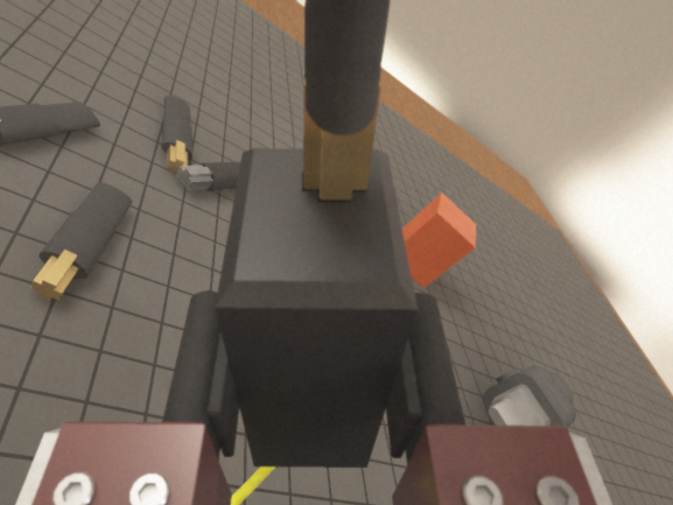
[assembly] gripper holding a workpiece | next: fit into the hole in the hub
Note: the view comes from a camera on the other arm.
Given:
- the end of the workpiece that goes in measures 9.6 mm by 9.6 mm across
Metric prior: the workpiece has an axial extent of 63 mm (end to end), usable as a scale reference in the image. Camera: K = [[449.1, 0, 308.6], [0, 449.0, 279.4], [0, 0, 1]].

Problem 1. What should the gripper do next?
It's lined up and straight, so push it straight in.

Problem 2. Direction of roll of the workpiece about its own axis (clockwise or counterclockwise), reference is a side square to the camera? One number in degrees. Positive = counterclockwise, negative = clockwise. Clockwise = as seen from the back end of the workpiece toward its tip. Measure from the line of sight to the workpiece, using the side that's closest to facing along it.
4

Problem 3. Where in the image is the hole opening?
(333, 181)

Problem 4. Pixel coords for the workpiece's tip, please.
(334, 181)

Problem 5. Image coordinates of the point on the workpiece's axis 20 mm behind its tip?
(343, 46)

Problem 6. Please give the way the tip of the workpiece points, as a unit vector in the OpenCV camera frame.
[-0.01, 0.65, 0.76]

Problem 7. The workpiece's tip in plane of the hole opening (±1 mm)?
yes

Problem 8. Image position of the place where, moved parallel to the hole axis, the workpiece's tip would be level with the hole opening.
(334, 181)
